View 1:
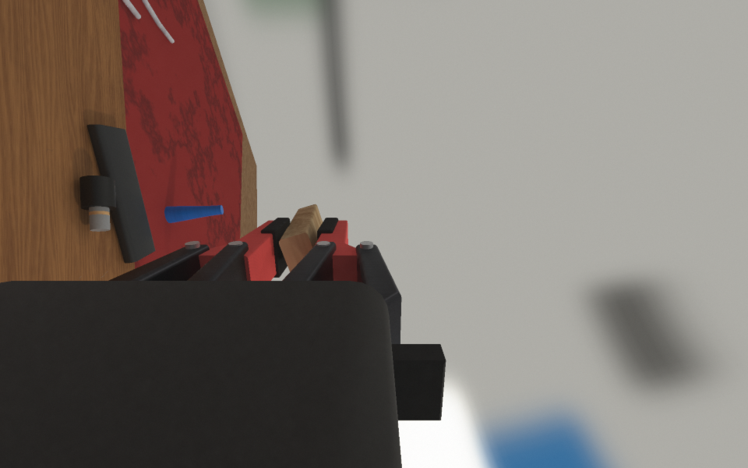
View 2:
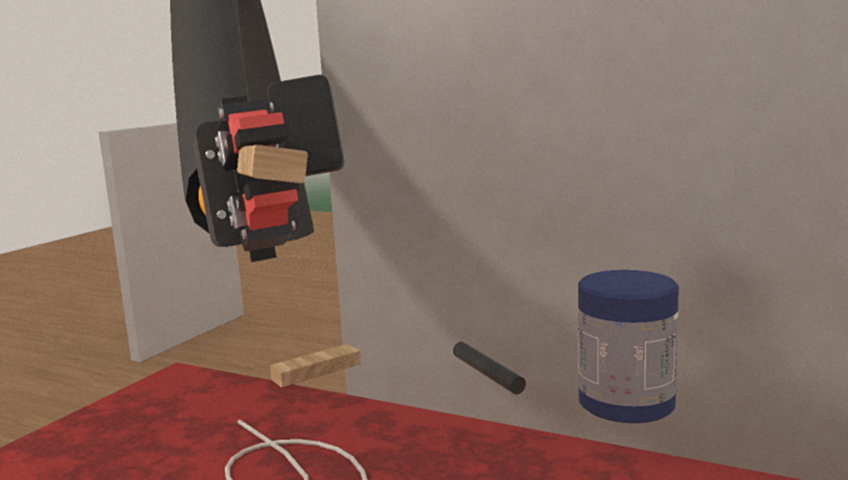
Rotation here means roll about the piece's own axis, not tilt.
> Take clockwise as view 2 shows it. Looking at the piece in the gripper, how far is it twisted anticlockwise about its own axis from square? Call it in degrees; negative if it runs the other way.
-16

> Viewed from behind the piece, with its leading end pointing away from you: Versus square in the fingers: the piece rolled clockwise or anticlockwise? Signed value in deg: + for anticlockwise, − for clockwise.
16

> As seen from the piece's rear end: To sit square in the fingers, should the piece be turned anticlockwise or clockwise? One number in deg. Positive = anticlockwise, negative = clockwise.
-16
